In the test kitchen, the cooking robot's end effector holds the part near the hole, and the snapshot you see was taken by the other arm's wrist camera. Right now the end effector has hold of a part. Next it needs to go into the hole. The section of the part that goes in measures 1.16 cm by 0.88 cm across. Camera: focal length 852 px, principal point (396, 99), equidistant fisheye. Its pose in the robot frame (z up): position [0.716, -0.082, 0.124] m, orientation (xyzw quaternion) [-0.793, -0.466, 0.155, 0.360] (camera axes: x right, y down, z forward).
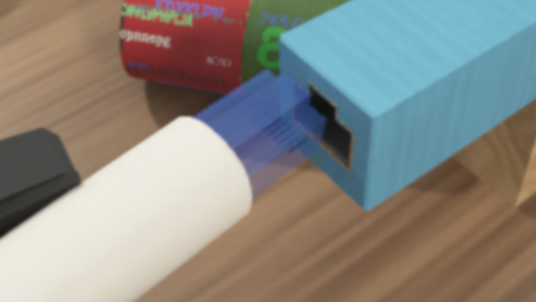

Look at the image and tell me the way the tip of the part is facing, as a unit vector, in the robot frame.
[-0.33, 0.94, -0.01]
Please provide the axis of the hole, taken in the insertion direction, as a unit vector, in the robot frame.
[-0.20, 0.98, 0.00]
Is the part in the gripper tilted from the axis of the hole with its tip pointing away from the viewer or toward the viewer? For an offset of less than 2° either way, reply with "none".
Away
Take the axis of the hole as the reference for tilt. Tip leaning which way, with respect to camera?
Away from the camera.
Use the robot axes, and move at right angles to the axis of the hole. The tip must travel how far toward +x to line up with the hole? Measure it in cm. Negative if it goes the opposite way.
+0.49
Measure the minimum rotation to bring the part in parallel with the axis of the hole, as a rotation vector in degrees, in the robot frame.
[1, 0, -7]
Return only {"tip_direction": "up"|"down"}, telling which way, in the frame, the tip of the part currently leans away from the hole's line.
{"tip_direction": "up"}
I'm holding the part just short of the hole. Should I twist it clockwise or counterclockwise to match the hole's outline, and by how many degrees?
Counterclockwise, 9 degrees.
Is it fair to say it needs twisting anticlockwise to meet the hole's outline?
Yes
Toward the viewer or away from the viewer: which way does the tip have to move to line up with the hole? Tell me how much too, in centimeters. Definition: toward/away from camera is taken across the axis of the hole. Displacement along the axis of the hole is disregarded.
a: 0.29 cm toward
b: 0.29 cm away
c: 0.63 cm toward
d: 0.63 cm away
a
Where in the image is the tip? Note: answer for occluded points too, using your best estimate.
(294, 108)
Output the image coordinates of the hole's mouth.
(321, 126)
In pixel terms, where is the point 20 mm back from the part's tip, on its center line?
(185, 185)
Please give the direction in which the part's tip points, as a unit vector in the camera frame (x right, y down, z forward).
[0.63, -0.49, 0.60]
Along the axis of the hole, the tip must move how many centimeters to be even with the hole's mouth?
0.09 cm
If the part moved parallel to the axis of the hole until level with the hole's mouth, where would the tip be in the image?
(299, 105)
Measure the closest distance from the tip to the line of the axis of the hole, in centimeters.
0.50 cm
